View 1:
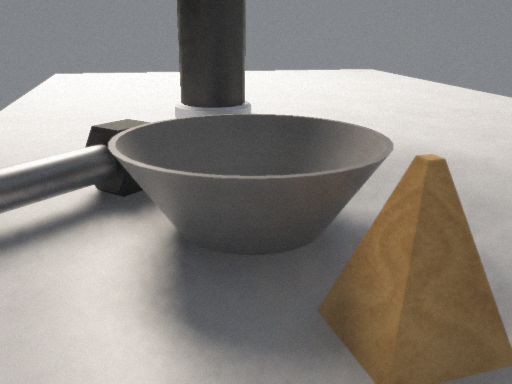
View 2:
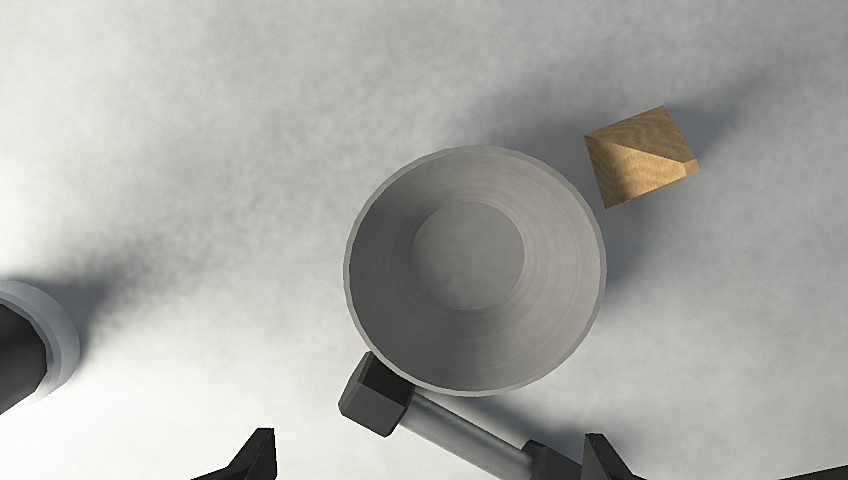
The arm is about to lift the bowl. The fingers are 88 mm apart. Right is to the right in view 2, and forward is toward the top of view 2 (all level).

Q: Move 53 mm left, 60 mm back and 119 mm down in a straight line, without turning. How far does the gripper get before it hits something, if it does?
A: All the way
